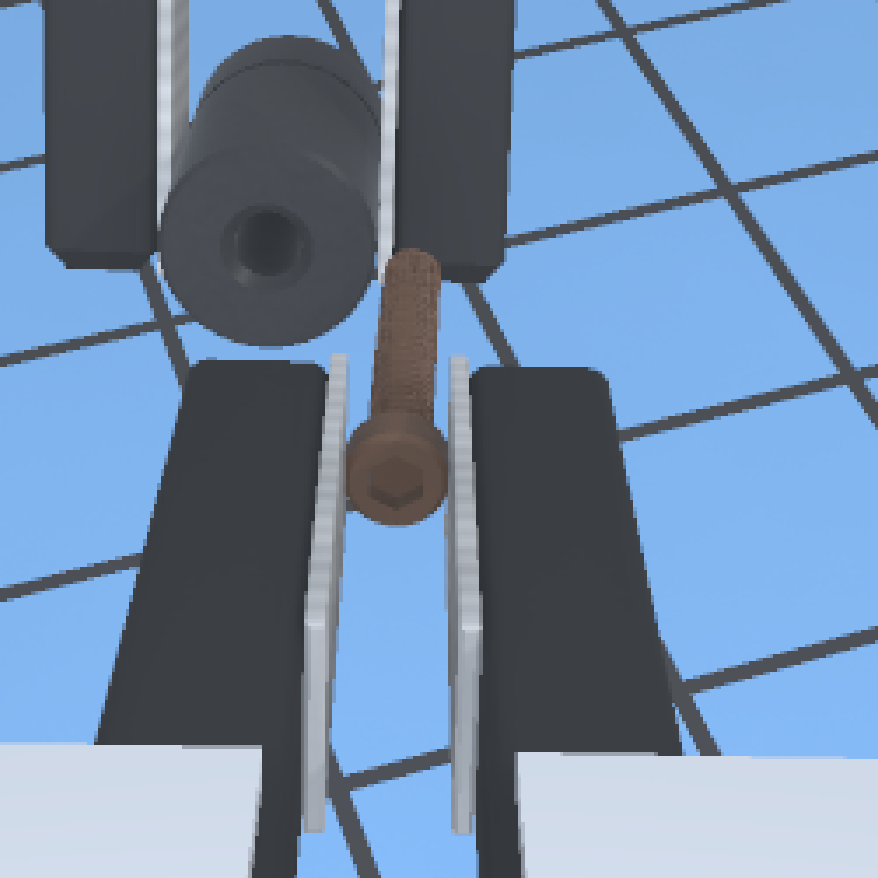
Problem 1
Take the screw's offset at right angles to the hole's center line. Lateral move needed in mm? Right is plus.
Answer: -10.1 mm
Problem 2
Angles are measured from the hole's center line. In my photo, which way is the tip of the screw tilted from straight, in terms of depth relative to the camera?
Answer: Toward the camera
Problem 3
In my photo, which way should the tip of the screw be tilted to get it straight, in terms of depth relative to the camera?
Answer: Away from the camera
